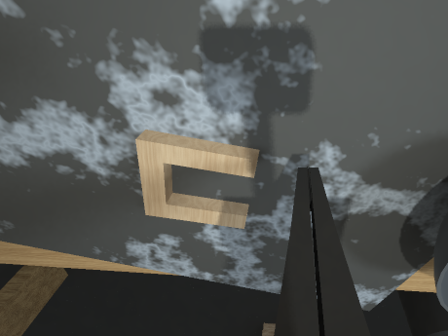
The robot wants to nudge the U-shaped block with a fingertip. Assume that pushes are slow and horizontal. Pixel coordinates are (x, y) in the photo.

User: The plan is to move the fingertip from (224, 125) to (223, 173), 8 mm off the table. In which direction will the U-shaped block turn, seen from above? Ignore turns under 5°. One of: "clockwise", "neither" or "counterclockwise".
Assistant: clockwise
